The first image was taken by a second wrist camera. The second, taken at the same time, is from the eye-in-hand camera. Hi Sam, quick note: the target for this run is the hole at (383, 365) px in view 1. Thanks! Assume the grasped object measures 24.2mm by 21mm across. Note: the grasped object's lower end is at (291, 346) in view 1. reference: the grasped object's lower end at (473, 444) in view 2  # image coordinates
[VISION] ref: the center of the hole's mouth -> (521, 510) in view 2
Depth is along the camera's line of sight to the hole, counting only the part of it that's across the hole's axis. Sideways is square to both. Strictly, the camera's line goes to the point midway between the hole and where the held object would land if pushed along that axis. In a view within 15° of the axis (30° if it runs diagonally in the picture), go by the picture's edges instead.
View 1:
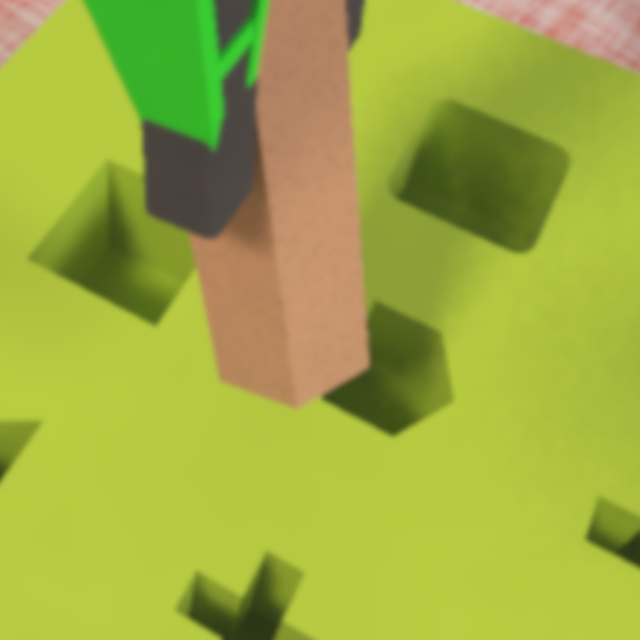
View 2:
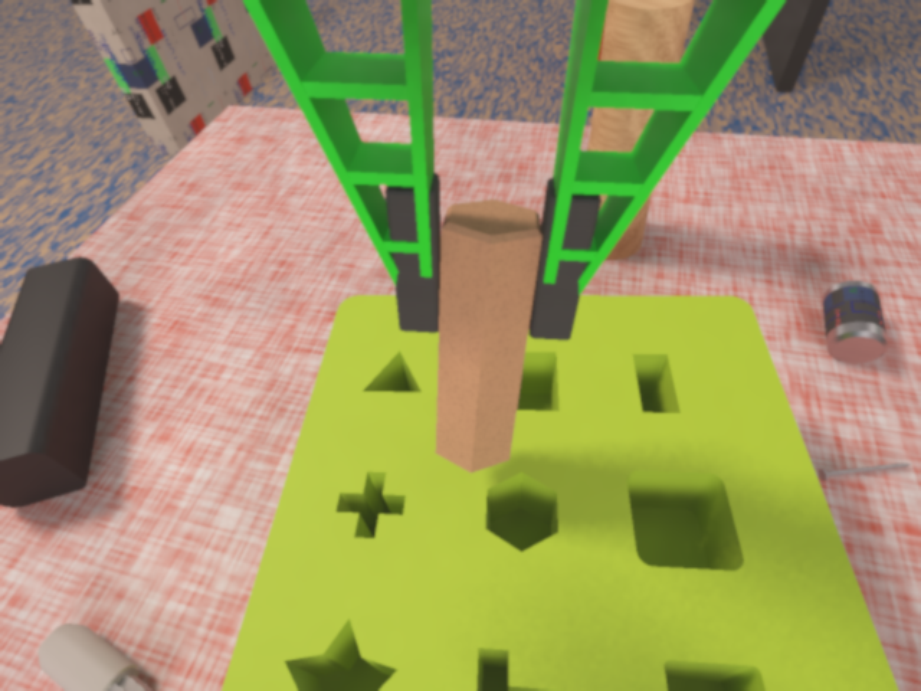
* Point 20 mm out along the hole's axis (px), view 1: (409, 302)
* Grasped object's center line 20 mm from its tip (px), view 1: (278, 247)
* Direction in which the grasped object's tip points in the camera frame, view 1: [0.13, 0.77, 0.62]
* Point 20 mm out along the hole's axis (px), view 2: (522, 482)
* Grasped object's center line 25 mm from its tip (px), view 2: (479, 377)
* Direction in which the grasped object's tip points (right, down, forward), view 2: [-0.05, 0.82, 0.58]
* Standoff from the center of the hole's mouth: 17.9 mm
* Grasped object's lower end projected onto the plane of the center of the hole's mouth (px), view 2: (476, 471)
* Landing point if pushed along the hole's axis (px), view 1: (277, 401)
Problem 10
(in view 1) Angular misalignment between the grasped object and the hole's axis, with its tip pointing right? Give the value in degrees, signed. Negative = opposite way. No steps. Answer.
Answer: 15
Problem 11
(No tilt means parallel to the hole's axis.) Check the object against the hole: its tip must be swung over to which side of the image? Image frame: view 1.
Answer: Left
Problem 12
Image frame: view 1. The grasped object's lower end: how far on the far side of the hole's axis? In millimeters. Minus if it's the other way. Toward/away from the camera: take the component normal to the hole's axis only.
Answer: -12.5
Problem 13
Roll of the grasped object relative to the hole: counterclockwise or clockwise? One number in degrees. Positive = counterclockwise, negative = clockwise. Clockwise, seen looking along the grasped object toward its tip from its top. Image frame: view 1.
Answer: 0
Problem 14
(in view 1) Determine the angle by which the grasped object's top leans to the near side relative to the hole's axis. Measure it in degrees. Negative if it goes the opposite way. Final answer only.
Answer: -8
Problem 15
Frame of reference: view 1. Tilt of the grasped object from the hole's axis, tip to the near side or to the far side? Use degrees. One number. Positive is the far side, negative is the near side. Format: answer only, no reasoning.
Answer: -8
